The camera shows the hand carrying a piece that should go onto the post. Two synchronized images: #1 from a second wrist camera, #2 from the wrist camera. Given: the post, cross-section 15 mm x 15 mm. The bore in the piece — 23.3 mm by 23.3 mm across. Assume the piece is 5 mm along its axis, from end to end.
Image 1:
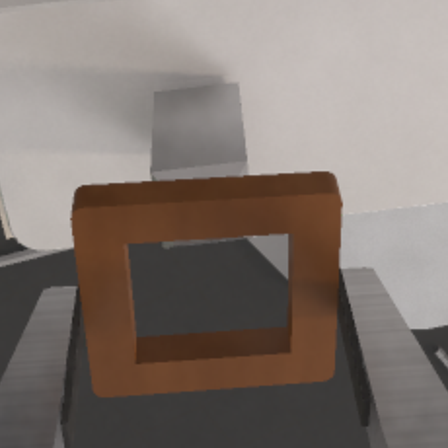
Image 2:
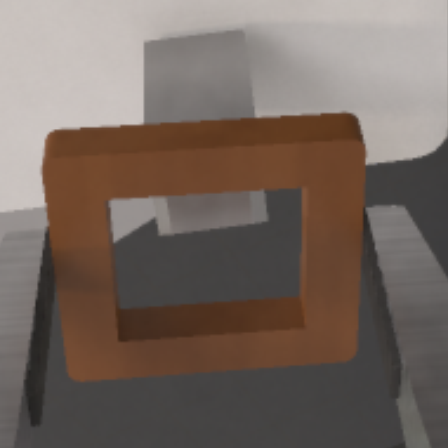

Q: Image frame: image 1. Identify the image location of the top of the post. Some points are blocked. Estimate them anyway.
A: [204, 213]
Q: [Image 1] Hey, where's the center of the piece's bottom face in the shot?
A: [210, 275]
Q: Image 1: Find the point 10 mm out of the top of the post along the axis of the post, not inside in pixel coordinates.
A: [206, 256]
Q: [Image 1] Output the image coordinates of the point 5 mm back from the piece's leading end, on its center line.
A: [211, 300]
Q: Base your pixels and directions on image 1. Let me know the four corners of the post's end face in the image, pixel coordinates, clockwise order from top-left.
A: [164, 189], [236, 180], [243, 237], [174, 245]
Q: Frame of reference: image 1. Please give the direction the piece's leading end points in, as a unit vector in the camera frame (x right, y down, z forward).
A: [-0.08, -0.47, 0.88]
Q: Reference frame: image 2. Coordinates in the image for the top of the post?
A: [208, 199]
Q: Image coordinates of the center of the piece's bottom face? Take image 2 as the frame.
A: [208, 235]
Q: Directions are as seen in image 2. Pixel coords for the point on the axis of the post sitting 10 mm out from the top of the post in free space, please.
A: [212, 258]
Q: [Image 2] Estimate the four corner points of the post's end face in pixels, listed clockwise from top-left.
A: [161, 174], [246, 163], [253, 223], [172, 234]
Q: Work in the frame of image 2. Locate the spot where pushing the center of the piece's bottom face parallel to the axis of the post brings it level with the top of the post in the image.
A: [204, 179]
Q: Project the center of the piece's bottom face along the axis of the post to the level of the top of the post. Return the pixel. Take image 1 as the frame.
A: [208, 232]
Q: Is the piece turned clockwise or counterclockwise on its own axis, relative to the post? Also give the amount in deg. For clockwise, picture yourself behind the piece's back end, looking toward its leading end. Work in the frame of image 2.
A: Clockwise, 5 degrees
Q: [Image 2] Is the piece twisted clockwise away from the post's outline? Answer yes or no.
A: Yes
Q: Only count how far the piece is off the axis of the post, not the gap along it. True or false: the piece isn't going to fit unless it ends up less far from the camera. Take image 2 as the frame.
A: False
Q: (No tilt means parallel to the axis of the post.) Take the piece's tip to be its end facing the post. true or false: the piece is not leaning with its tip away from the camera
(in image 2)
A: false
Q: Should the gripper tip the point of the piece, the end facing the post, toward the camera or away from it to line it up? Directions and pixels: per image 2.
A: Toward the camera
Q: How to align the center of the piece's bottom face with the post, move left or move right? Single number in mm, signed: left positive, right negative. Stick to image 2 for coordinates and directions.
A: -0.4
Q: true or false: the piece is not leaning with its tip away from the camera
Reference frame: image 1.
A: true
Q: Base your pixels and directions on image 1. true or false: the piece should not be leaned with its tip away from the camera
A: false
